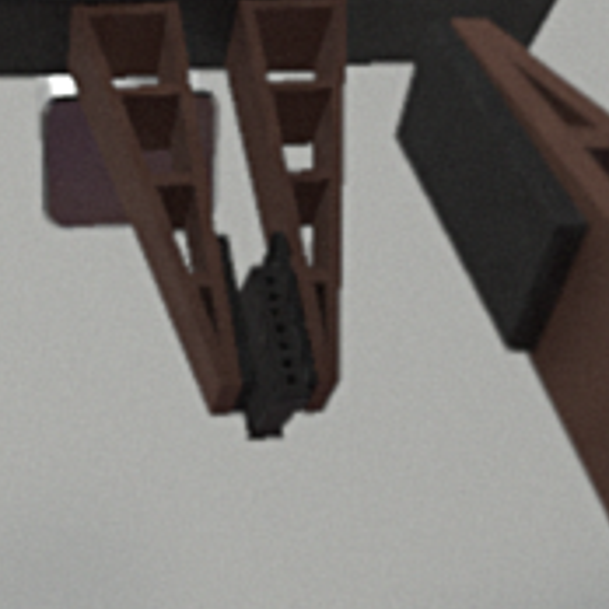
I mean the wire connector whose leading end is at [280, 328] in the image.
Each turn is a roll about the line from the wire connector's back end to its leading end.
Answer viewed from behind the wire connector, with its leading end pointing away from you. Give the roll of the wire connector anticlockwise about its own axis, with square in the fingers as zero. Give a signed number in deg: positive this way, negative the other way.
-2.3
